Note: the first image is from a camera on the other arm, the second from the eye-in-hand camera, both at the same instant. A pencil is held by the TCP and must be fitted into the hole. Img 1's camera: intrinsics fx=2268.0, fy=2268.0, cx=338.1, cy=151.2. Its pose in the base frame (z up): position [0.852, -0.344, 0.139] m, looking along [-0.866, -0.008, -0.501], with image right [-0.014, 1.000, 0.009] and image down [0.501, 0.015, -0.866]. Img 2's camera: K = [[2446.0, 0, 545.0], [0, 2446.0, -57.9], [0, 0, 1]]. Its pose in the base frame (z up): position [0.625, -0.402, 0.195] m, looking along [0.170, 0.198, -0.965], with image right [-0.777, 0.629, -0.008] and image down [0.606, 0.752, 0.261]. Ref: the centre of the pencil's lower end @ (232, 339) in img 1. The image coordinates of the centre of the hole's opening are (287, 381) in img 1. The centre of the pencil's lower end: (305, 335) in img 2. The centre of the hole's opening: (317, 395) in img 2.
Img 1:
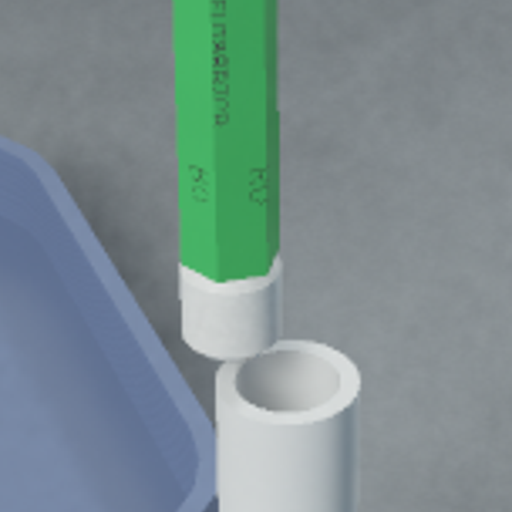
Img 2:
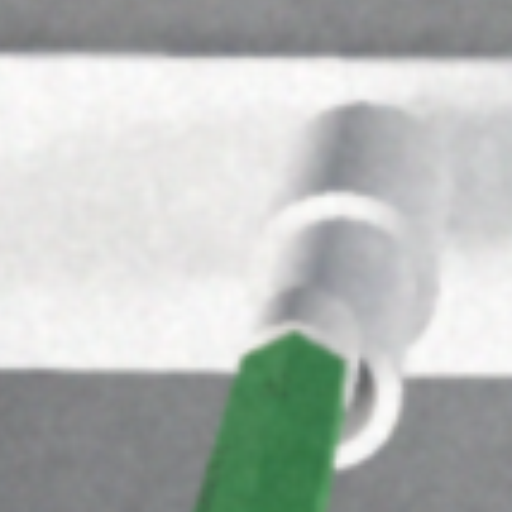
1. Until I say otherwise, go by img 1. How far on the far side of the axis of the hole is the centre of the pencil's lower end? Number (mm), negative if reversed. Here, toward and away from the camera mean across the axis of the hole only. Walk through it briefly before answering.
Img 1: leading end at (232, 339), hole at (287, 381)
Img 2: leading end at (305, 335), hole at (317, 395)
Let g be the gap along the axis, d the offset away from img 1's camera, and s the offset to the right in img 1
s ≈ -4.8 mm
In img 1 it looks 3.7 mm out along the axis: 0.81 g + 0.59 d + 0.01 s = 3.7
In img 2 it looks -4.1 mm out along the axis: 0.44 g - 0.73 d + 0.52 s = -4.1
Solving: g = 2.1 mm, d = 3.5 mm
Answer: 3.5
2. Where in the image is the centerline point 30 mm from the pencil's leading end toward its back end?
(226, 33)
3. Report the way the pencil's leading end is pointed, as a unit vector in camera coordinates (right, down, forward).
[-0.01, 0.87, 0.50]
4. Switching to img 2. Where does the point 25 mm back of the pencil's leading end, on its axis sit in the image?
(266, 493)
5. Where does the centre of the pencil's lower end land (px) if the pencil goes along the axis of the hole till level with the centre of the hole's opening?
(307, 324)
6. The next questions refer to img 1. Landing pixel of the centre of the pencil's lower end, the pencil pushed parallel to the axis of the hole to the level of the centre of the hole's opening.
(232, 358)
